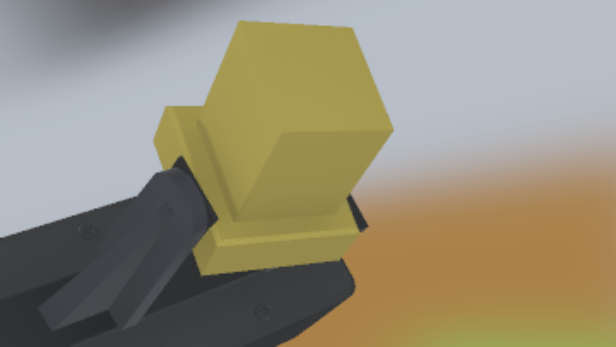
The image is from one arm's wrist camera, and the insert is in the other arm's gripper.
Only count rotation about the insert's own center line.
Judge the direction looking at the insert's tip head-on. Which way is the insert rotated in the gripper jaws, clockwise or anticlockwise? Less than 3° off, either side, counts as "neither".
Clockwise
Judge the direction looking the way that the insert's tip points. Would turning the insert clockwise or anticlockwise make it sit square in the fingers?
Clockwise
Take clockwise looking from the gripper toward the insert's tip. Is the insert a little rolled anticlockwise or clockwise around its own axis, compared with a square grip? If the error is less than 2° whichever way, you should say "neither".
Anticlockwise
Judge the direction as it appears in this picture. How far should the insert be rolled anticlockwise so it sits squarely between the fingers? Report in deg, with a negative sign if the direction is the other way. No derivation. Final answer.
15
